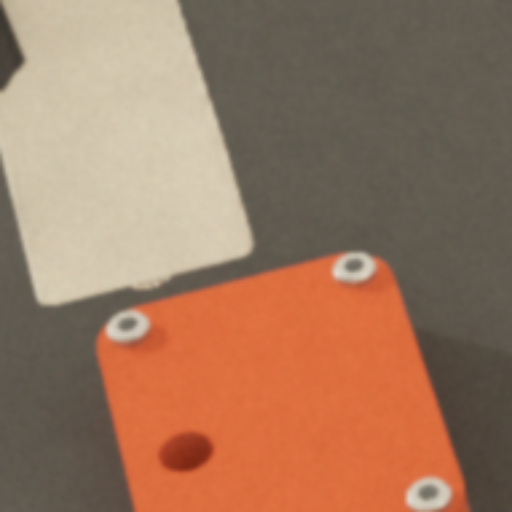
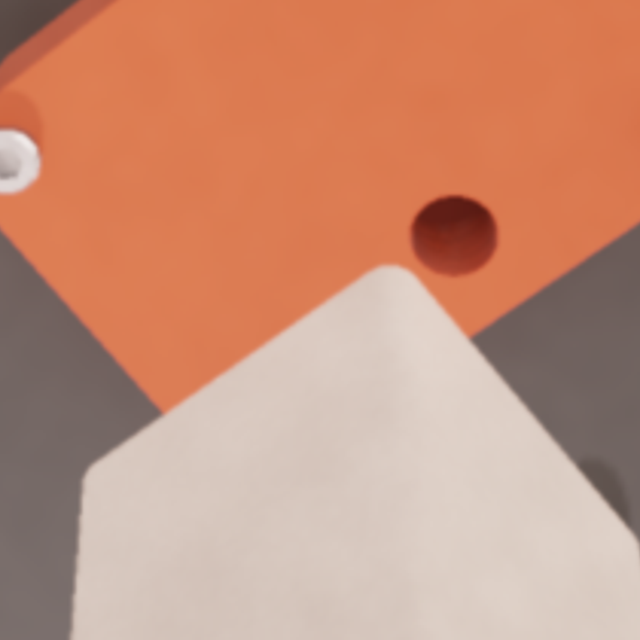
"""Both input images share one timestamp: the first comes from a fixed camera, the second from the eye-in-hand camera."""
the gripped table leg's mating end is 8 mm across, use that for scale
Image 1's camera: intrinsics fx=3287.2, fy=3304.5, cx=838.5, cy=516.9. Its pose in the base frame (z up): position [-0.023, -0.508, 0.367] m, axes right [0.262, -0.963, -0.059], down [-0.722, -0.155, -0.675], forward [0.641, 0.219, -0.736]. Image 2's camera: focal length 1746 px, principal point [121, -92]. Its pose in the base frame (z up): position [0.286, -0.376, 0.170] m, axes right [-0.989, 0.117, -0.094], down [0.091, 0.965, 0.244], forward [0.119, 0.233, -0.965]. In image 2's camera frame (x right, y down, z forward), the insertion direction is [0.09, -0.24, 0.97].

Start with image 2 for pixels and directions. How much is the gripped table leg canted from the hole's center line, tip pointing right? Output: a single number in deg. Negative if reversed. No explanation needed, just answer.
0
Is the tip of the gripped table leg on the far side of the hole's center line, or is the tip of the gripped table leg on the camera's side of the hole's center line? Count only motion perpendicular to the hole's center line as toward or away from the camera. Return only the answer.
Far side
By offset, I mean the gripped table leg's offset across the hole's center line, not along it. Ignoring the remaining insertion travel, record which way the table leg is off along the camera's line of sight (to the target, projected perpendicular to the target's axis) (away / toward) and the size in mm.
Away, 4.5 mm
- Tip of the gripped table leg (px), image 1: [147, 271]
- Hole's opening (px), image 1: [186, 451]
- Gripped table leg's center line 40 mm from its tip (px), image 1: [86, 60]
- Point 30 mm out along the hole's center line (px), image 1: [143, 307]
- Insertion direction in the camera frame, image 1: [0.06, 0.67, 0.74]
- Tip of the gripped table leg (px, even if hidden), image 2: [353, 434]
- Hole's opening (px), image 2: [454, 236]
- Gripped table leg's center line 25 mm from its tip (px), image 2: [365, 629]
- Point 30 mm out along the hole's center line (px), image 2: [488, 397]
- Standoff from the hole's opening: 26.1 mm
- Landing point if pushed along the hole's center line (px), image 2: [344, 290]
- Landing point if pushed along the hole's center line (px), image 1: [184, 396]
